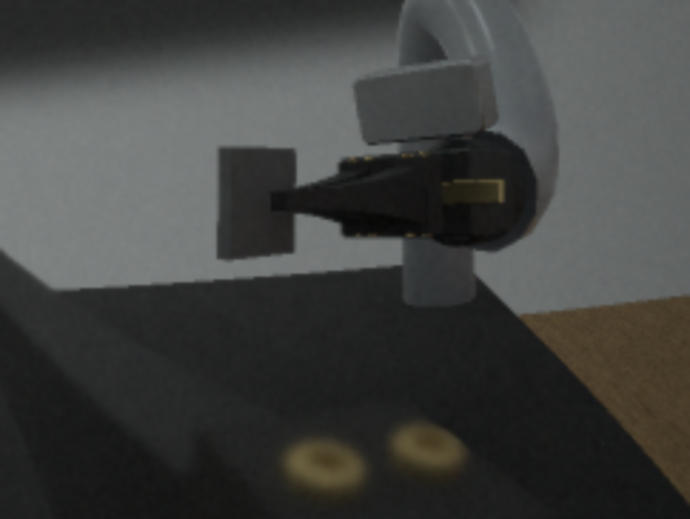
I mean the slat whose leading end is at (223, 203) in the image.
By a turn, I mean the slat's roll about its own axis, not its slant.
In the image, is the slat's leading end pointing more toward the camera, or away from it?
Toward

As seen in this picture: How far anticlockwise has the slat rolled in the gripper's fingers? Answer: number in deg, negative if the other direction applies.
-4
